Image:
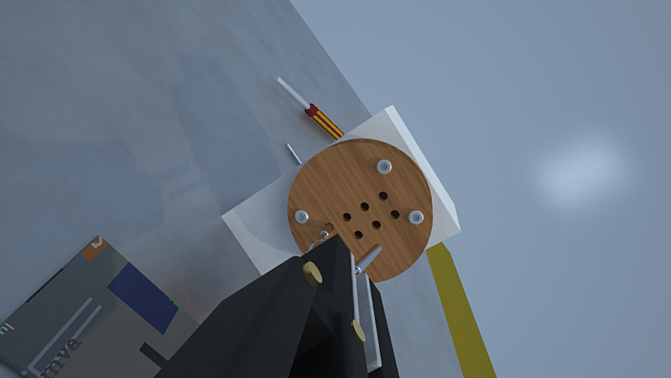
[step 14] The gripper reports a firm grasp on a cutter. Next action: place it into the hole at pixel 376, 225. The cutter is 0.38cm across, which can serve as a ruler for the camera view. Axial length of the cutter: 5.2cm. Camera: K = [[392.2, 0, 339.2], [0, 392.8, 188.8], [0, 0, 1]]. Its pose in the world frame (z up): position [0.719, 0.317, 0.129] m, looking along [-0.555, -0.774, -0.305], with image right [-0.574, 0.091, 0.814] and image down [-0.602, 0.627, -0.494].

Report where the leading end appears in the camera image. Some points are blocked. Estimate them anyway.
[377, 247]

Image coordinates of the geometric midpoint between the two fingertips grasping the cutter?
[339, 276]

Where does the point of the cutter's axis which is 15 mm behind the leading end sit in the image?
[363, 262]

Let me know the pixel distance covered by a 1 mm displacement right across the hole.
2.1

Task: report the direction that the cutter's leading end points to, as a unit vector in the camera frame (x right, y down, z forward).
[0.42, -0.21, 0.88]

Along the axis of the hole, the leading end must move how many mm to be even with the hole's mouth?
27.2 mm

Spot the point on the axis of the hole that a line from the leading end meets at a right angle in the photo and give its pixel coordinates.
[367, 247]

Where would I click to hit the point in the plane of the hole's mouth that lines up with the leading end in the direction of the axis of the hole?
[384, 225]

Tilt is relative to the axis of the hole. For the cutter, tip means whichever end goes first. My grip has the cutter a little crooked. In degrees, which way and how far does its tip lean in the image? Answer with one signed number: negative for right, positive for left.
-12°

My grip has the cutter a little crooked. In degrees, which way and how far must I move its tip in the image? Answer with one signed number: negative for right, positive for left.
12°

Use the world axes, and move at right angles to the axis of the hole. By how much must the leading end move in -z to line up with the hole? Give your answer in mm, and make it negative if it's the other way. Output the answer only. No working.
3.2

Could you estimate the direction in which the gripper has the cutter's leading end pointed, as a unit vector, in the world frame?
[-0.60, -0.78, 0.18]

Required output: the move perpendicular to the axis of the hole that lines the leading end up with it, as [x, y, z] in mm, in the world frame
[1.9, -1.1, -3.2]

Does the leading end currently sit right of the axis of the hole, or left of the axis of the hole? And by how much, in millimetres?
Right, 3.7 mm

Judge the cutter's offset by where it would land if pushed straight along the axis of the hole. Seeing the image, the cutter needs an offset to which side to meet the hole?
The left
